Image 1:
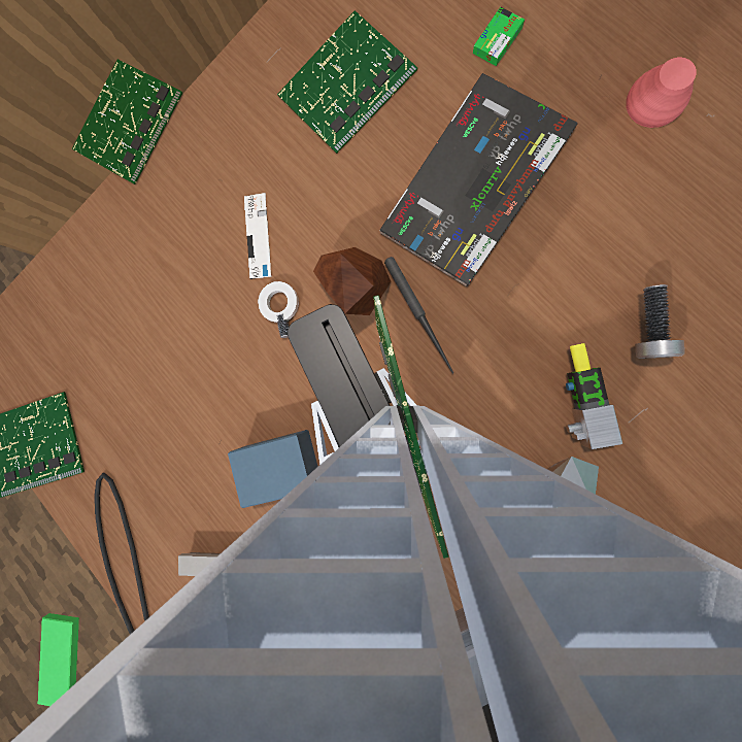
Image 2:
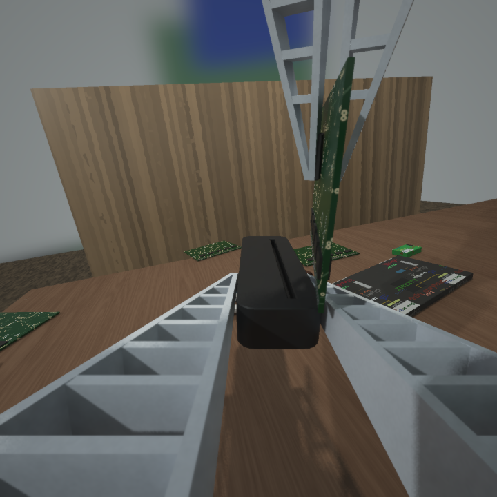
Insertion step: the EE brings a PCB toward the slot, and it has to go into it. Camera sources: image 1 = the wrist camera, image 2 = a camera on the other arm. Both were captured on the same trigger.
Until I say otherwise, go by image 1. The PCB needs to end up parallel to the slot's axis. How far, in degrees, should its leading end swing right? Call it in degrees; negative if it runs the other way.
1
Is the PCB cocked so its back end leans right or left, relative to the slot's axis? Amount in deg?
right, 1 degree
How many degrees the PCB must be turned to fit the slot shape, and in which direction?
11° counterclockwise
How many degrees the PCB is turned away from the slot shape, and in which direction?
11° clockwise
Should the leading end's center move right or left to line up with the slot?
left
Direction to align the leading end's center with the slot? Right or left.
left
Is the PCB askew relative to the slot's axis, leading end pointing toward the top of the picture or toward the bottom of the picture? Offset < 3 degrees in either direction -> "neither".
up
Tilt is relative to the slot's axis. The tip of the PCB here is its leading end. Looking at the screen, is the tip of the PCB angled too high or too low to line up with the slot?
Too high
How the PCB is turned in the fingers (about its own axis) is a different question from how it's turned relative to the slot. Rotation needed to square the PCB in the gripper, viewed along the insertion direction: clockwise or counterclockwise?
Clockwise
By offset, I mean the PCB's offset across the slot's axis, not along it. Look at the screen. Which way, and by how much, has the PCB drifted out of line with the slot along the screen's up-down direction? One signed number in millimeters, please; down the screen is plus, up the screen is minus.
+5.2 mm
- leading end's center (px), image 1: (399, 405)
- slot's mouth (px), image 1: (360, 394)
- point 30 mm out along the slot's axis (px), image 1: (354, 393)
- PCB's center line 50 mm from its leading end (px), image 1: (407, 419)
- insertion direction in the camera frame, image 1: [0.05, 0.08, 1.00]
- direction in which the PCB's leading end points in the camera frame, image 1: [0.02, 0.00, 1.00]
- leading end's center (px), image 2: (314, 260)
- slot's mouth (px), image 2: (279, 259)
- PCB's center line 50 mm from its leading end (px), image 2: (326, 139)
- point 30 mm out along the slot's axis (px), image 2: (281, 199)
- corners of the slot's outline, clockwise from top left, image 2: (270, 238), (274, 238), (296, 297), (288, 297)
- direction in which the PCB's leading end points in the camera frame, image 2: [0.01, 0.93, 0.37]
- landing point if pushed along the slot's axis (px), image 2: (313, 268)
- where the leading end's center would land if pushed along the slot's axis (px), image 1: (399, 405)
